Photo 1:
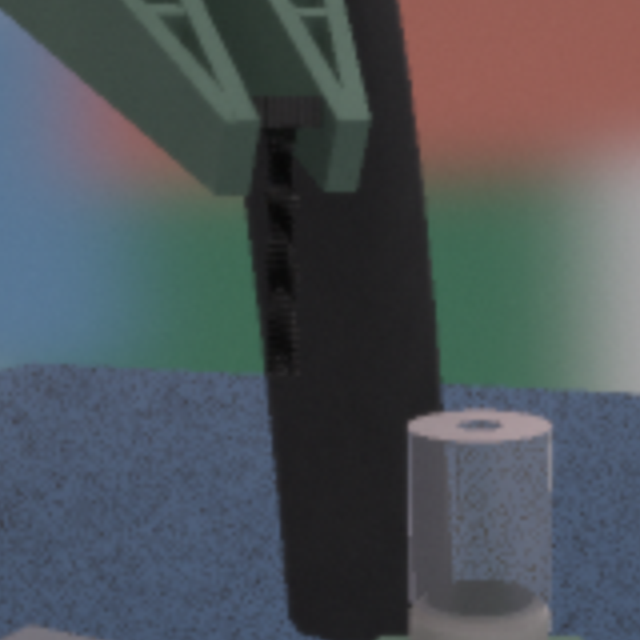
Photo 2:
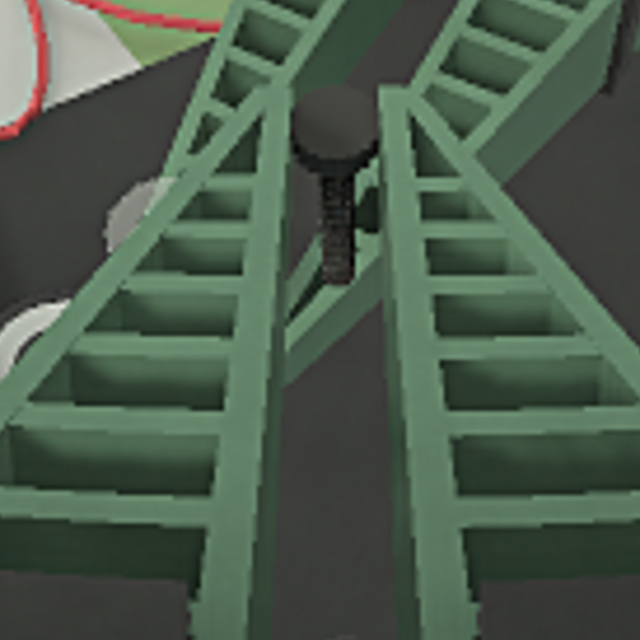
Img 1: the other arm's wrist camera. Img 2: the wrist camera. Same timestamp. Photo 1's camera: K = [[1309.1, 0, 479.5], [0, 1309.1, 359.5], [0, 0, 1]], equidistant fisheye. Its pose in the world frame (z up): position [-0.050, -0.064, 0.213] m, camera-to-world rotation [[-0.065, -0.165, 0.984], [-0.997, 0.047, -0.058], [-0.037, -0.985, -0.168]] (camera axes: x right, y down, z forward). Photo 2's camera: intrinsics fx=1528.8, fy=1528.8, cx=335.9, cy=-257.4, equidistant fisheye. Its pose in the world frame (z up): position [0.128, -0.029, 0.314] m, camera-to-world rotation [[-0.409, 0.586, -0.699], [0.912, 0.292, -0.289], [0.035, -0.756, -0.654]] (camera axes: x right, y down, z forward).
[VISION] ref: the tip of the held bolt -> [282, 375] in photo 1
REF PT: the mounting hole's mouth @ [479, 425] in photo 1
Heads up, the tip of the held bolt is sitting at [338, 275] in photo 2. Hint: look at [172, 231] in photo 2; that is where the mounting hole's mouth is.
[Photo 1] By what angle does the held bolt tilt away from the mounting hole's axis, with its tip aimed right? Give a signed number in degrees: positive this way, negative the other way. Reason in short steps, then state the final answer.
Tip at [282, 375]
20 mm back along its center line: [280, 147]
If it were straight, that would be at [278, 147]
The difference has a component of 1.8 px right
At about 11.48 px/mm, that's 1.8 / 11.48 = 0.2 mm
Its back end leans asin(0.2 / 20) = 1° that way, so its tip points left
Answer: -1
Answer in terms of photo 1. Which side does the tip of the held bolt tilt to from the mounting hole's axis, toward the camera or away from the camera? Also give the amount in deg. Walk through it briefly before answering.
If it were straight, the held bolt would be seen about 80° from end-on
It's seen about 81° from end-on
Its back end leans 81 - 80 = 1° away from the camera, so its tip points toward the camera
Answer: 1° toward
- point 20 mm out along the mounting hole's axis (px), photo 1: [479, 199]
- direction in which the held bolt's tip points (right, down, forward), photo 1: [-0.01, 0.99, 0.15]
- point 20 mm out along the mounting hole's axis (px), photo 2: [154, 108]
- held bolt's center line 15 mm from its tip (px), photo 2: [336, 186]
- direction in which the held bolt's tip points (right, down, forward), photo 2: [0.01, 0.76, 0.65]
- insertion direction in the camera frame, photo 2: [0.00, 0.77, 0.64]
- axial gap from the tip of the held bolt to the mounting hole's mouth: 4.7 mm
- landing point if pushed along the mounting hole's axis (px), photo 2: [338, 300]
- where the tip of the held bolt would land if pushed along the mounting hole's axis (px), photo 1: [284, 427]
